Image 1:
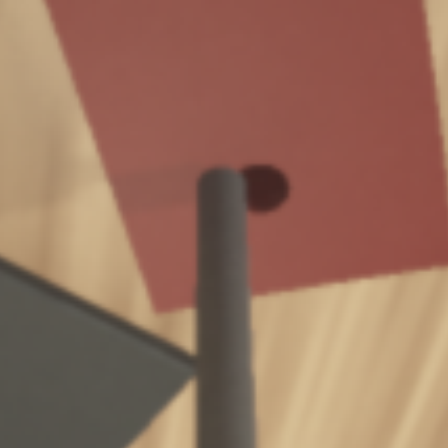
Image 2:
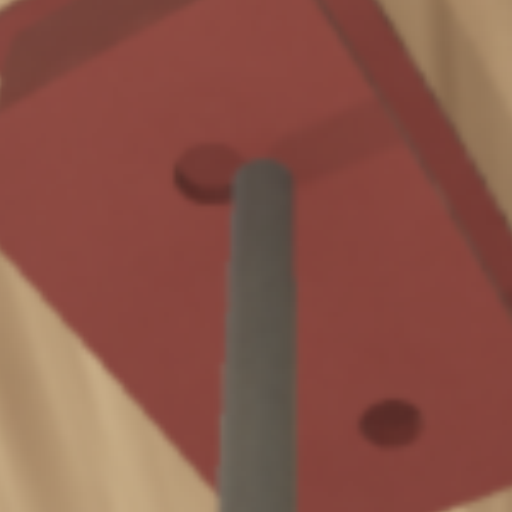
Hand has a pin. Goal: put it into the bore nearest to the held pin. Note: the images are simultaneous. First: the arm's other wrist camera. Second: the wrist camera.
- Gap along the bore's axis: 1.4 mm
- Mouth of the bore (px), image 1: (260,188)
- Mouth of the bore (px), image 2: (211,174)
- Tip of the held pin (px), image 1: (220,186)
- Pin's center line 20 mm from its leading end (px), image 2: (260,361)
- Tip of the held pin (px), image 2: (264,184)
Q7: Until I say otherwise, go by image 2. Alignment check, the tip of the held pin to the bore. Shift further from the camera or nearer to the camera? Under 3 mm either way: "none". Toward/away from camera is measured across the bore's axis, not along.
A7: none
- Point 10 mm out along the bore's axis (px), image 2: (207,252)
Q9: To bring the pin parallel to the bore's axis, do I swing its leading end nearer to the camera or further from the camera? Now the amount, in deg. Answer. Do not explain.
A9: 1° further
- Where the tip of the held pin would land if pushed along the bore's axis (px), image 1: (220,178)
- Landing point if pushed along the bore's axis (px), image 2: (264,174)
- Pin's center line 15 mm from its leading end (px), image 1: (222,289)
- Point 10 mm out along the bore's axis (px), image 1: (262,254)
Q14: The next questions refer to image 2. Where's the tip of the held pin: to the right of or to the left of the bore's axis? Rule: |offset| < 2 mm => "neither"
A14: Right
